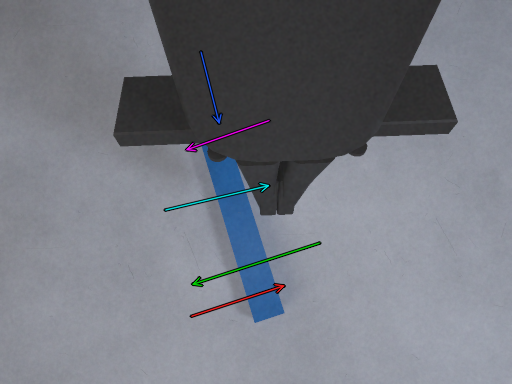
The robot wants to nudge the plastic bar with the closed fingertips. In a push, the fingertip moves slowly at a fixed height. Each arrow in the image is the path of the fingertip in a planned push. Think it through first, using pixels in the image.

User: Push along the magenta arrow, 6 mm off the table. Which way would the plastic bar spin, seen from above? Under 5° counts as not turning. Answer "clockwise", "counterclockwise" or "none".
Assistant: Center of mass: (236, 210)
Path: (269, 120) to (186, 149)
Looking along the push, its line passes 48 mm right of the center of mass.
Pushing on the right turns it counterclockwise.
Answer: counterclockwise
